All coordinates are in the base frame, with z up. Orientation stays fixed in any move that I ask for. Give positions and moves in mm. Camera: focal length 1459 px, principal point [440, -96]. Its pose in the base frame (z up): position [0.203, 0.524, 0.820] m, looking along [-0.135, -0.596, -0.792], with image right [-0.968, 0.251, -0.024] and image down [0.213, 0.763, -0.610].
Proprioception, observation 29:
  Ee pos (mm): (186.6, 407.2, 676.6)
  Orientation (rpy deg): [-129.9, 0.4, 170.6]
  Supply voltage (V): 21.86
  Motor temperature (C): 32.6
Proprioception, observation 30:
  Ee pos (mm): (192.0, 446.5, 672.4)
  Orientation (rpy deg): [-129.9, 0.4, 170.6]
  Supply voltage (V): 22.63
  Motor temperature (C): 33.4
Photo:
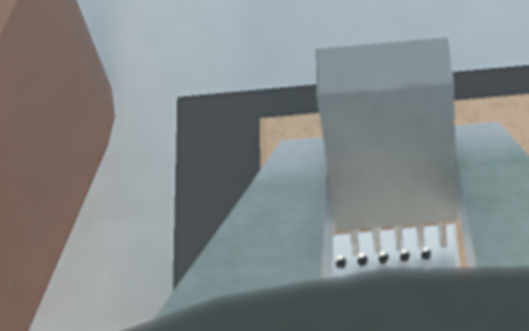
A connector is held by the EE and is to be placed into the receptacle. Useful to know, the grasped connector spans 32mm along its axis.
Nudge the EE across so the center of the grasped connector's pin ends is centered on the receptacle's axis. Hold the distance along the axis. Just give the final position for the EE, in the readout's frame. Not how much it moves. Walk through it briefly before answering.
Now at (192.0, 446.5, 672.4)
Move by (2.3, 1.0, 0.0)
x: 192.0 + 2.3 = 194.3
y: 446.5 + 1.0 = 447.5
z: 672.4 + 0.0 = 672.4
=> (194.3, 447.5, 672.4)
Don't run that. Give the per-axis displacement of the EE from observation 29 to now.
(5.4, 39.3, -4.2)
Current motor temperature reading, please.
33.4 C
